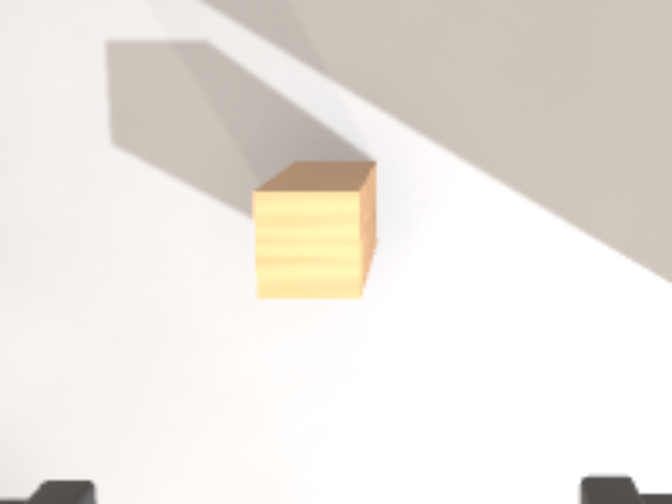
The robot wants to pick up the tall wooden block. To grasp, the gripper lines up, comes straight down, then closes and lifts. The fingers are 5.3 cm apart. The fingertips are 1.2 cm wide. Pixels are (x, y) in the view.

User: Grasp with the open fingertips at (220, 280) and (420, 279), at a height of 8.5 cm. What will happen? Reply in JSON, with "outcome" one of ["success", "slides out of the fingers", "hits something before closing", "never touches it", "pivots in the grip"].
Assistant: {"outcome": "success"}
